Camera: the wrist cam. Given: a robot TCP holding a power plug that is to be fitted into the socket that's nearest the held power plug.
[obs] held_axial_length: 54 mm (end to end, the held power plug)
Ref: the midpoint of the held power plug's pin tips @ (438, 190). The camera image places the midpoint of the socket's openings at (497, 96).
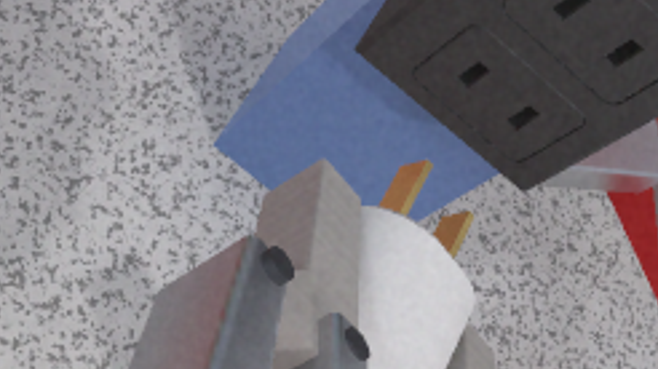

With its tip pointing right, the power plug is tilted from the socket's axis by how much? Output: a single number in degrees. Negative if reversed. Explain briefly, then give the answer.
Tip at (438, 190)
30 mm back along its center line: (367, 326)
If it were straight, that would be at (367, 326)
The difference has a component of 0.1 px left
At about 6.41 px/mm, that's 0.1 / 6.41 = 0.0 mm
Its tail end leans asin(0.0 / 30) = 0° that way
=> 0

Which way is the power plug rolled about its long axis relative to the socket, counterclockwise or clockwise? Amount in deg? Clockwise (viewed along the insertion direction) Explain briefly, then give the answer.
Across its tip, its midline runs from (415, 161) to (461, 217)
Matched to the socket, that would run from (407, 164) to (469, 215)
So it's rolled about 16° clockwise
=> 16° clockwise

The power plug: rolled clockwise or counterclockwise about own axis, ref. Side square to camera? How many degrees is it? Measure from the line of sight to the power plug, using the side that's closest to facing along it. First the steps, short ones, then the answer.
Across its tip, its midline runs from (415, 161) to (461, 217)
Square to the camera, that would run from (401, 171) to (475, 209)
So it's rolled about 36° clockwise
=> 36° clockwise

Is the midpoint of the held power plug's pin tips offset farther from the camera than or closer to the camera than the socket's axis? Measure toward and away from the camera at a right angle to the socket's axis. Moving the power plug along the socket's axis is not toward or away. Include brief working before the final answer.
Tip at (438, 190), socket at (497, 96)
Gap along the axis ≈ 27.1 mm
Pushed straight in, it lands at (492, 86)
Its miss has a component of 7.2 px closer to the camera
Scale that way ≈ 3.62 px/mm
Offset = 7.2 / 3.62 = 2.0 mm
=> Closer

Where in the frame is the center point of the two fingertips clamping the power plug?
(383, 279)

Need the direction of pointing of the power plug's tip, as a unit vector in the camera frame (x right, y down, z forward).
[0.39, -0.71, 0.59]
